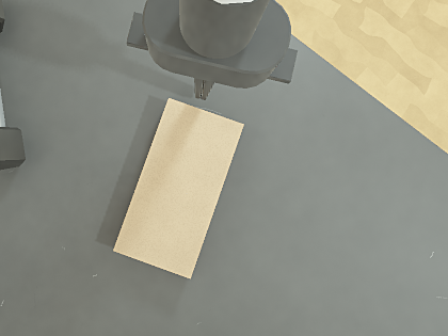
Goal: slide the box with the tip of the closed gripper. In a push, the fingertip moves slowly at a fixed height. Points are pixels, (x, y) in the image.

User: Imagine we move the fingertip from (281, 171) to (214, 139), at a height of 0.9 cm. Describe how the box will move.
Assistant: It slides, and turns counterclockwise by about 15° (seen from above).
